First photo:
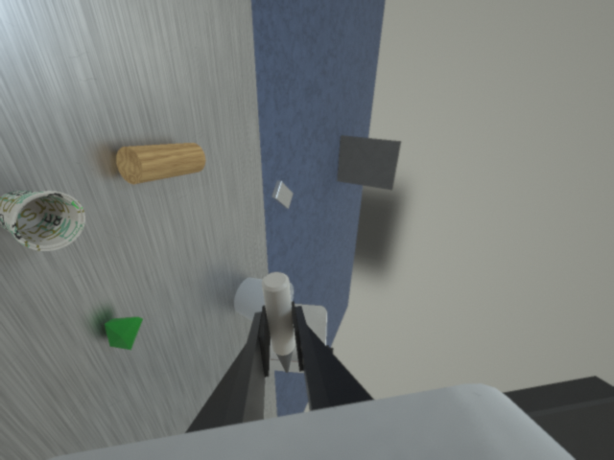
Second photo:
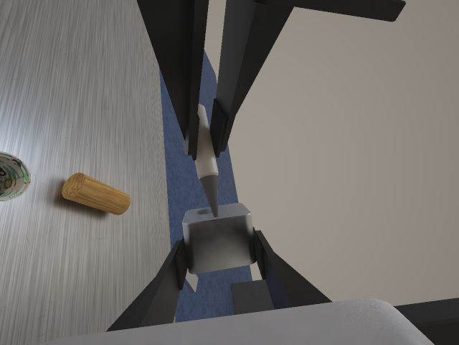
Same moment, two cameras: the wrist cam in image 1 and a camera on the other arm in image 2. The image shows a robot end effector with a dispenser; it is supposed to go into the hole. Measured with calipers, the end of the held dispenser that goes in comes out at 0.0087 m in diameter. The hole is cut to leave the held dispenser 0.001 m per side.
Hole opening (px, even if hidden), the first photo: [283, 322]
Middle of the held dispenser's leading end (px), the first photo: [286, 370]
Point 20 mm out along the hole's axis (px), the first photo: [280, 308]
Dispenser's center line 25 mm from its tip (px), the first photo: [282, 336]
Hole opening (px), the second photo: [205, 211]
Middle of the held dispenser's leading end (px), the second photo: [216, 217]
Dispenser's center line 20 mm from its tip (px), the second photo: [208, 175]
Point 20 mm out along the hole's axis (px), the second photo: [201, 175]
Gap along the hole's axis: 2.3 mm
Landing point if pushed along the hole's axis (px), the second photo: [216, 222]
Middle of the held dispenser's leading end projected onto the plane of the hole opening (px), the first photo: [287, 372]
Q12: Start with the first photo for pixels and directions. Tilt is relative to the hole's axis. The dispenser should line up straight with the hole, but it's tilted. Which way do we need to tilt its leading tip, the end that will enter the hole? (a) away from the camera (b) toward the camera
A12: a
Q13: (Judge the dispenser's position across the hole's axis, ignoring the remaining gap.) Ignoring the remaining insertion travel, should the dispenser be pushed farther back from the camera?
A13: Yes.
